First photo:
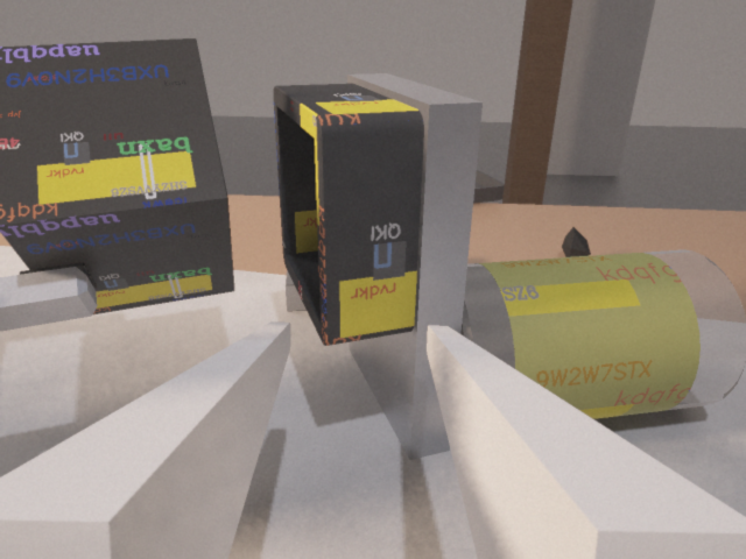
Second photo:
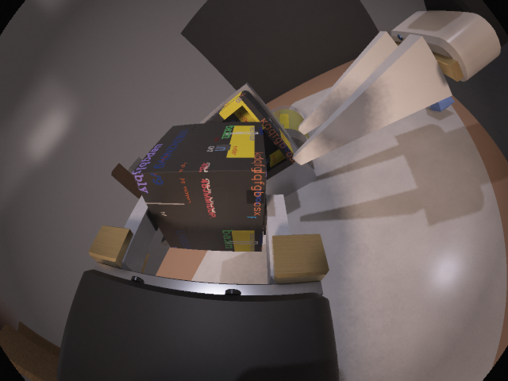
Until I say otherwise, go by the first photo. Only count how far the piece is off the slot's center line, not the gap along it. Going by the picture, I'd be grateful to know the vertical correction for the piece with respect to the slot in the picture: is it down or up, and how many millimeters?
Down, 13 mm

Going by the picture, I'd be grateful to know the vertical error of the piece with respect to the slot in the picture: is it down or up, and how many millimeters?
Up, 13 mm

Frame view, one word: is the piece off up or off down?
up

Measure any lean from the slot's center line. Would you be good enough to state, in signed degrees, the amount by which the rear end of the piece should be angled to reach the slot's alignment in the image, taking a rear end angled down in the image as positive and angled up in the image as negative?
-2.0°
